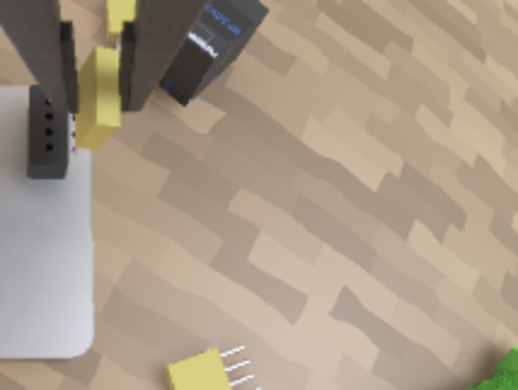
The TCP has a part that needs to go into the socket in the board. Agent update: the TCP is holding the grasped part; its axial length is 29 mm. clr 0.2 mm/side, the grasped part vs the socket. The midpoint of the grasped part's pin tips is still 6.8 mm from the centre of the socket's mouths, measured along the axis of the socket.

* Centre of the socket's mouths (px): (48, 123)
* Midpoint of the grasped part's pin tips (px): (75, 126)
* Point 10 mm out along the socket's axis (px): (51, 108)
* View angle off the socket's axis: 26°
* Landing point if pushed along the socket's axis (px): (72, 136)
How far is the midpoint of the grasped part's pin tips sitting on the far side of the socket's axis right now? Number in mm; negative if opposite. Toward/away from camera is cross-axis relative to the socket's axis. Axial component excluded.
-3
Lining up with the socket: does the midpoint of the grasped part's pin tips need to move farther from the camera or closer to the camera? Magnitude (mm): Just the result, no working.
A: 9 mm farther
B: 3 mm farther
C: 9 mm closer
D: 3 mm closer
B
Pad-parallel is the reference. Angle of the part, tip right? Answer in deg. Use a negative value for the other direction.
-18
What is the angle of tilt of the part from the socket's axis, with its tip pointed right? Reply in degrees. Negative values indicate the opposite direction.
-10
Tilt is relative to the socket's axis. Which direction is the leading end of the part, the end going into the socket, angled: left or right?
left
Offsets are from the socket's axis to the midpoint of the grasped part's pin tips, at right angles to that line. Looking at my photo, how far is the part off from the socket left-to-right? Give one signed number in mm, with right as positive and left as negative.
+8 mm
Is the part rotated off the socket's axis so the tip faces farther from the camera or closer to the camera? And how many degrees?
2° farther
